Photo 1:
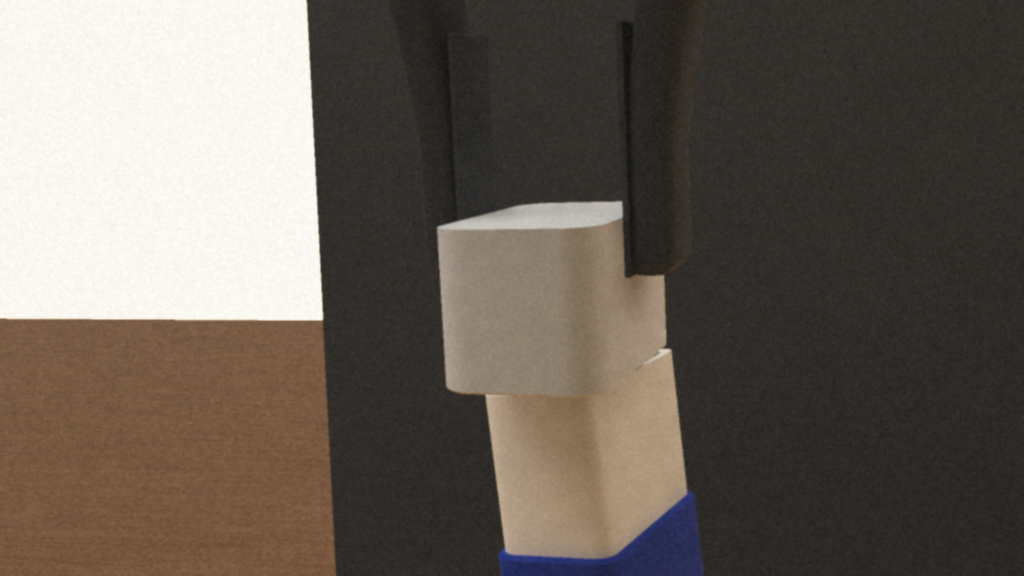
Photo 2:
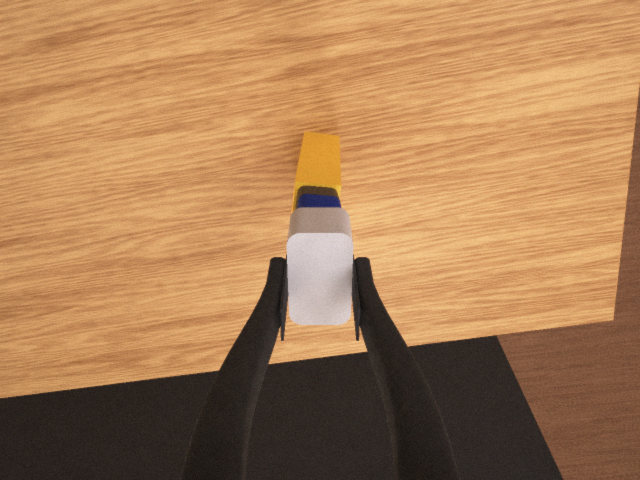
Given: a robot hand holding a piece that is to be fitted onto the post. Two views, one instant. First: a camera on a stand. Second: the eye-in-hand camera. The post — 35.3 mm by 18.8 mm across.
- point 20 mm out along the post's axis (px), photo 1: (568,248)
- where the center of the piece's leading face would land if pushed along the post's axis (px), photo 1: (566,390)
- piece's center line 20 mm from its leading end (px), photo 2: (319,277)
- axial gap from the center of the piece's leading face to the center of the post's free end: 3.9 mm
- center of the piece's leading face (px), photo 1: (562,364)
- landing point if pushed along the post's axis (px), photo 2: (319,247)

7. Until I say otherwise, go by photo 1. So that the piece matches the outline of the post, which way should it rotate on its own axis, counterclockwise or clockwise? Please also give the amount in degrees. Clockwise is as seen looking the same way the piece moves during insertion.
clockwise, 7°
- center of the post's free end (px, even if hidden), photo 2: (323,276)
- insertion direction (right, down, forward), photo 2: [-0.08, -0.47, 0.88]

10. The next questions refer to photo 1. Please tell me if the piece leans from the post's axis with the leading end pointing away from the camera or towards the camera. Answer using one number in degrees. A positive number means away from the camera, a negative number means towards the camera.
2

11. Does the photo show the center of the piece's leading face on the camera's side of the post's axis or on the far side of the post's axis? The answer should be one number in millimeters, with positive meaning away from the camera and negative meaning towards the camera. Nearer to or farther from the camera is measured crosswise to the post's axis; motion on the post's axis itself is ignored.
-14.6
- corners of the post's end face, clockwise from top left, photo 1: (478,397), (576,352), (676,348), (590,394)
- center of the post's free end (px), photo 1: (582,371)
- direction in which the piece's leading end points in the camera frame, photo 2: [0.00, -0.47, 0.89]
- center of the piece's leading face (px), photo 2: (319,251)

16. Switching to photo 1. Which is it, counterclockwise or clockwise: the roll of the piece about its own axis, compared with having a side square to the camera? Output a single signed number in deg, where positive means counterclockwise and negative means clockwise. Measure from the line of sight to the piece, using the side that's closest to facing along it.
-19

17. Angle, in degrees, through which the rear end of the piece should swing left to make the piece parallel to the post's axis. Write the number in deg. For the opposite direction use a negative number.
4

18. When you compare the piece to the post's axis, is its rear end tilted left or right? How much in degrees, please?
right, 4°
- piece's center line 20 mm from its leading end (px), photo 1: (557,231)
